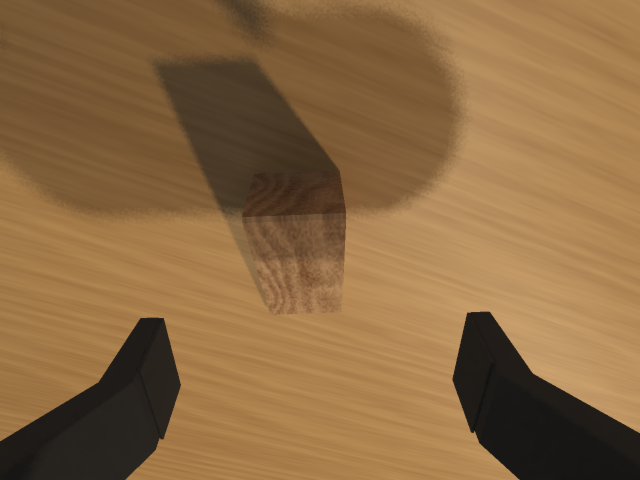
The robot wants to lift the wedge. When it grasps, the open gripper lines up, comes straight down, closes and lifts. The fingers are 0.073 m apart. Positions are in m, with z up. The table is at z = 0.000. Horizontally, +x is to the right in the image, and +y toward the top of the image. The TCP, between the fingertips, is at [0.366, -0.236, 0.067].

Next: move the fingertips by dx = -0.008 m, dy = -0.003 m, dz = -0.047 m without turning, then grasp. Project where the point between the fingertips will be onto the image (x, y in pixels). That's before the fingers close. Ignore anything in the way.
[291, 258]

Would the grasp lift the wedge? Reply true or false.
true

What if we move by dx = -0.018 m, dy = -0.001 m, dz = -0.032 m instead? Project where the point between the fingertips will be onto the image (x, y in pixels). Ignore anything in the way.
[259, 279]

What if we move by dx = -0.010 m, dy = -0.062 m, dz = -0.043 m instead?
[291, 381]
